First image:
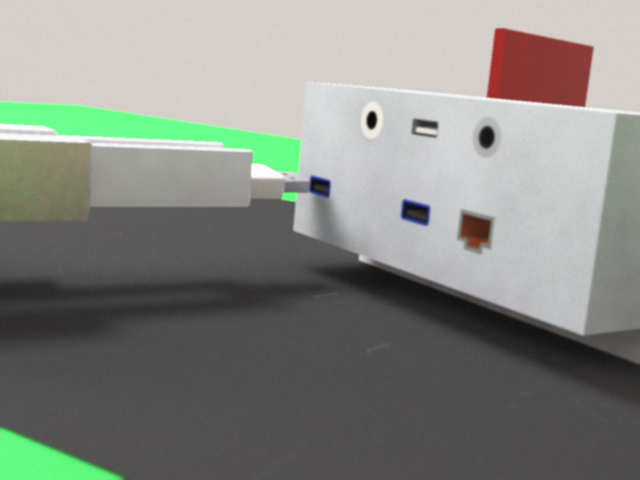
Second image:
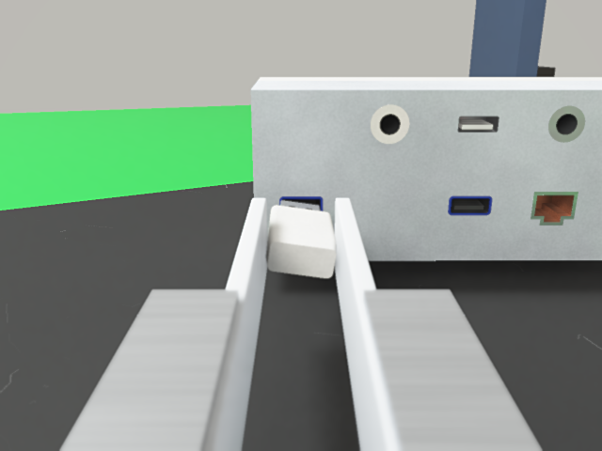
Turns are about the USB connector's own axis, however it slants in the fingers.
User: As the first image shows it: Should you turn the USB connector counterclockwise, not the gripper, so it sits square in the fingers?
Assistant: yes
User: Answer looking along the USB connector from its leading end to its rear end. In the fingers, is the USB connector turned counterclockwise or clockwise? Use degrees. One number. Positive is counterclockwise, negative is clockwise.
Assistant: 9
